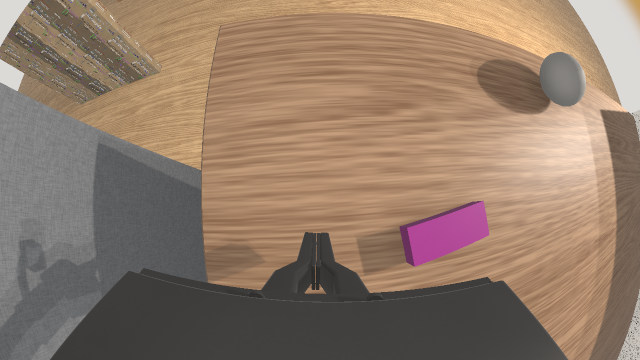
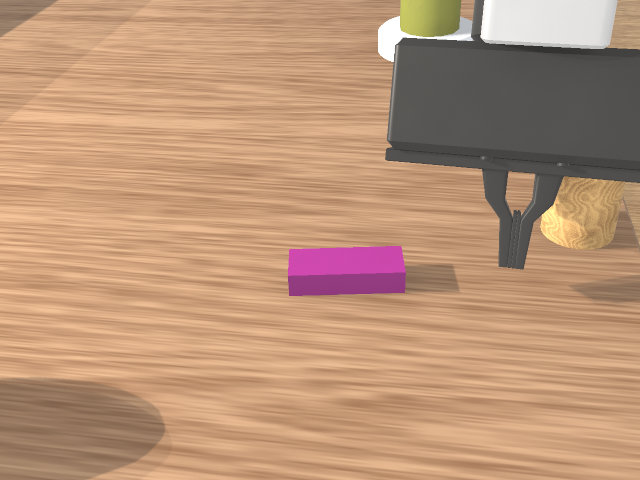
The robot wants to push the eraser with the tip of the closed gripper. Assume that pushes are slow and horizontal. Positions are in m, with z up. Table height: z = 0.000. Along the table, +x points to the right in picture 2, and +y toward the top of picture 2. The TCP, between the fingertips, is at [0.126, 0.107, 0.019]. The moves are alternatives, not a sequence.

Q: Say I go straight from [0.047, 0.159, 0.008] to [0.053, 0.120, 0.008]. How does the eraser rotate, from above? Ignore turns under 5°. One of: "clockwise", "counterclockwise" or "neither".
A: clockwise

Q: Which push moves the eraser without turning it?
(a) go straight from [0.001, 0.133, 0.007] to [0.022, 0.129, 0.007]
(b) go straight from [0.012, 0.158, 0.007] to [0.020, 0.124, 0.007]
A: (a)
